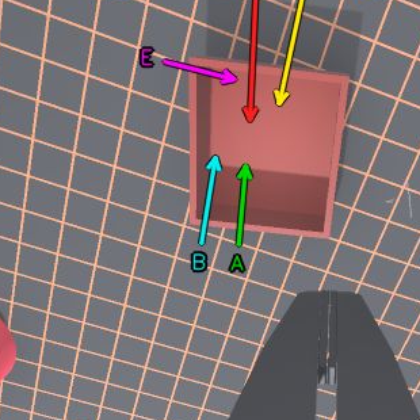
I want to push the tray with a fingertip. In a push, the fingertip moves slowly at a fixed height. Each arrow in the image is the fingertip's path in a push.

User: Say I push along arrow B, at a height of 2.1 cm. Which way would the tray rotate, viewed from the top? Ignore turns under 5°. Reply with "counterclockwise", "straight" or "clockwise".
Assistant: clockwise
